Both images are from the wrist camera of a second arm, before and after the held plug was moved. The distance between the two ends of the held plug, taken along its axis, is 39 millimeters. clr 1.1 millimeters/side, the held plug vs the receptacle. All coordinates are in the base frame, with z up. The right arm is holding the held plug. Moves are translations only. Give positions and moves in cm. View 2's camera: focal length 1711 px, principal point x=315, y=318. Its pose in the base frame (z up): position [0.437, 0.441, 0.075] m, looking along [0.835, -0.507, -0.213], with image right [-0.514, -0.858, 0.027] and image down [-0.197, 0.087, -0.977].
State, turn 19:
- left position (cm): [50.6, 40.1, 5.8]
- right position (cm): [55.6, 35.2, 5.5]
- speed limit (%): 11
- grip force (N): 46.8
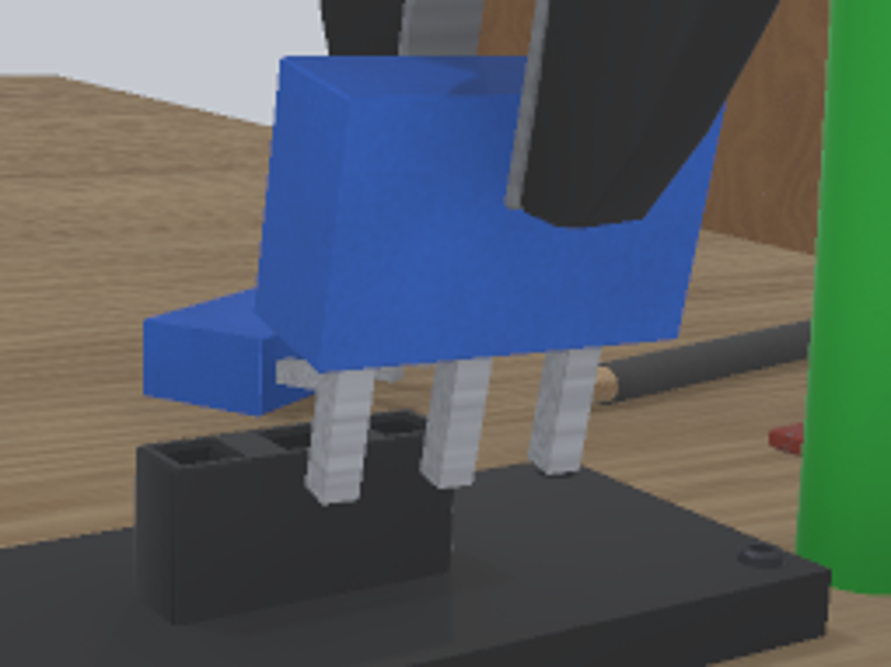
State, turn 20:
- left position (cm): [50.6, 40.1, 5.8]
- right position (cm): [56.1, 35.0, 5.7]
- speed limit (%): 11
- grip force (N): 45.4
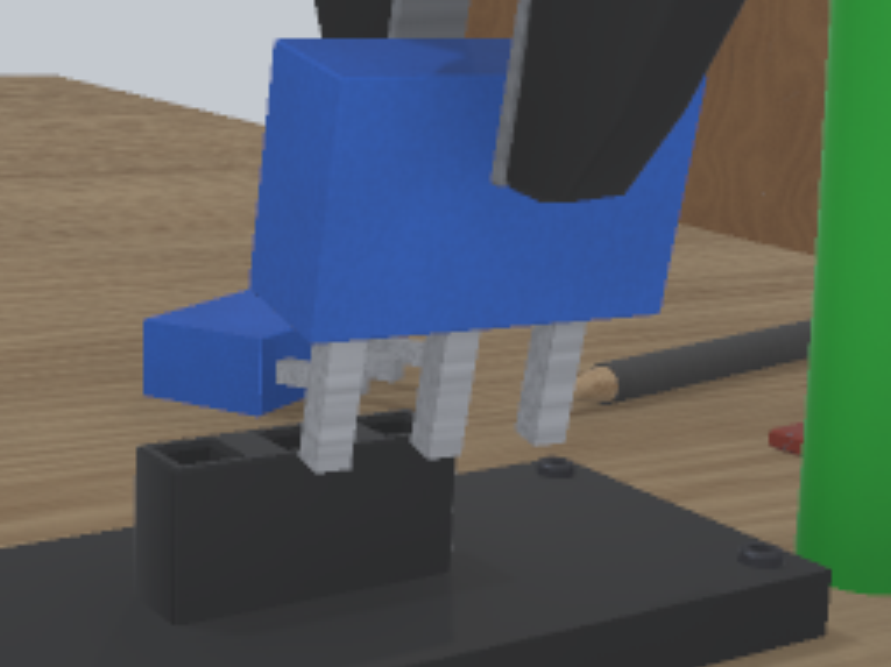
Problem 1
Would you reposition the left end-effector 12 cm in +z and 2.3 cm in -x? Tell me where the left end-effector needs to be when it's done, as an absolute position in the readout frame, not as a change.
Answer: [48.3, 40.1, 17.8]
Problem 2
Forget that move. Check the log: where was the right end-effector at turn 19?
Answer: [55.6, 35.2, 5.5]
